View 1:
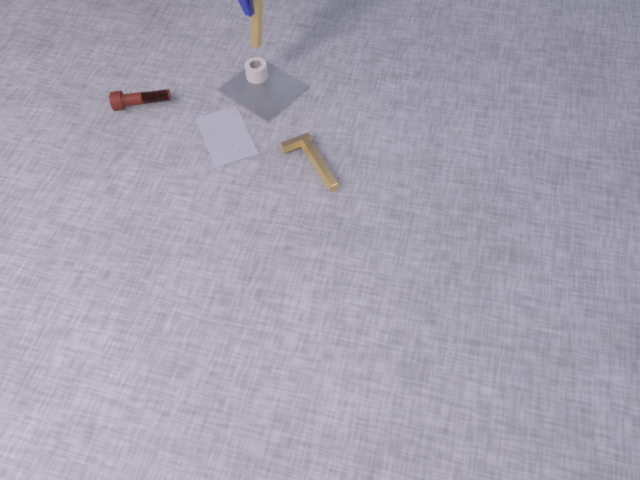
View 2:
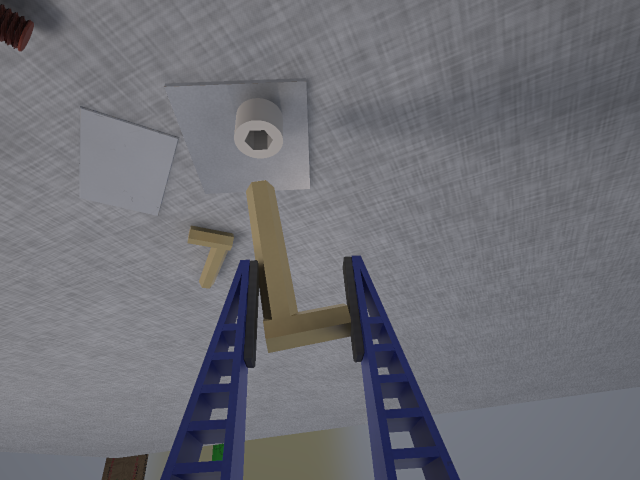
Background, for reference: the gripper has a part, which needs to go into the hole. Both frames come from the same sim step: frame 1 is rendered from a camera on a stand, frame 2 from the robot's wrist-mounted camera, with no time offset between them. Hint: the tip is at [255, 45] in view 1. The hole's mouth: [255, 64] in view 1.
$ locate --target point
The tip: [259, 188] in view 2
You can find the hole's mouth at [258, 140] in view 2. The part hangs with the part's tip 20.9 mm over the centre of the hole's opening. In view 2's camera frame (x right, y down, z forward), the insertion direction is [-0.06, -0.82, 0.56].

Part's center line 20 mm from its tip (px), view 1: [256, 22]
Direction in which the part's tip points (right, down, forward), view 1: [-0.10, 0.61, 0.78]
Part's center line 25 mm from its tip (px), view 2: [269, 248]
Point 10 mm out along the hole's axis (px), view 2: [257, 159]
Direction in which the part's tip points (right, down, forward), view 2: [-0.21, -0.83, 0.52]
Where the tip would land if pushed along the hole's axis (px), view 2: [261, 147]
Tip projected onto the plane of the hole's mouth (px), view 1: [258, 65]
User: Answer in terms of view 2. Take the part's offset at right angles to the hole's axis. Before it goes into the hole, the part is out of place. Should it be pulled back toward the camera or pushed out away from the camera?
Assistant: Pulled back
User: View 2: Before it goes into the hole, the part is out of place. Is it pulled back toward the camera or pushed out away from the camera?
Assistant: Pushed out
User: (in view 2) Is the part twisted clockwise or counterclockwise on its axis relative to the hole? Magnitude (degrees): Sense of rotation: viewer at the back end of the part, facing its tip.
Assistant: 1° clockwise
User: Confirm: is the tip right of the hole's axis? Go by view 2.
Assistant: Yes
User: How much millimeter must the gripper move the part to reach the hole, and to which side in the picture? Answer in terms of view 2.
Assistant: 1.1 mm to the left
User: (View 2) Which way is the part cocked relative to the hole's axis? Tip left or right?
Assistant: Left
